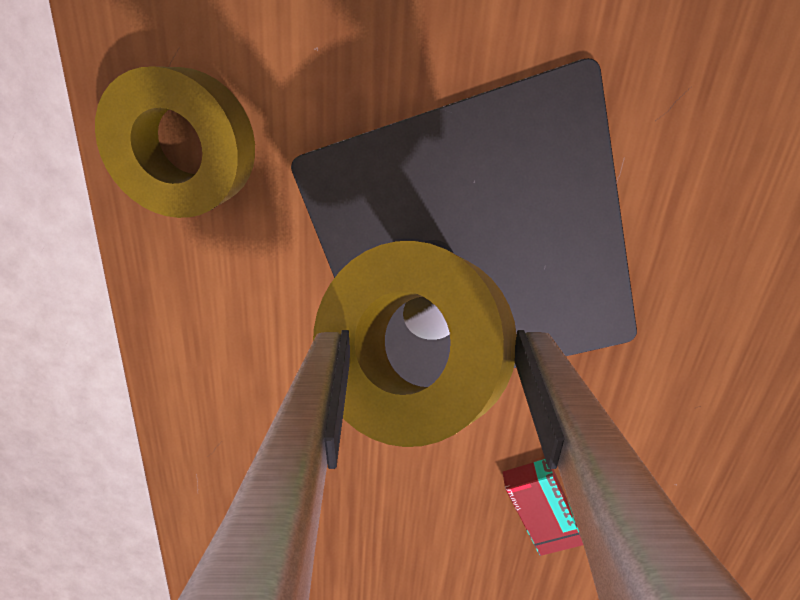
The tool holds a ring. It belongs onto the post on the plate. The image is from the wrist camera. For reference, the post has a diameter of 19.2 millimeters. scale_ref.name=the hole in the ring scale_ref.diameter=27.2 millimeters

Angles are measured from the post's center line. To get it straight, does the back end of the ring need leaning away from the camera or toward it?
Away from the camera
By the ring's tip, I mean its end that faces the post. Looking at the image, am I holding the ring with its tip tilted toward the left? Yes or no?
No
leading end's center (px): [426, 341]
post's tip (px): [431, 314]
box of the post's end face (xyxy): [403, 288, 460, 339]
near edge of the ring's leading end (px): [443, 253]
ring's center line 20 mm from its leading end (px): [400, 342]
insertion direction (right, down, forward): [0.07, -0.43, 0.90]
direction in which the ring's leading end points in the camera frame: [0.39, 0.05, 0.92]
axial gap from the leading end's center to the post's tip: 18.9 mm
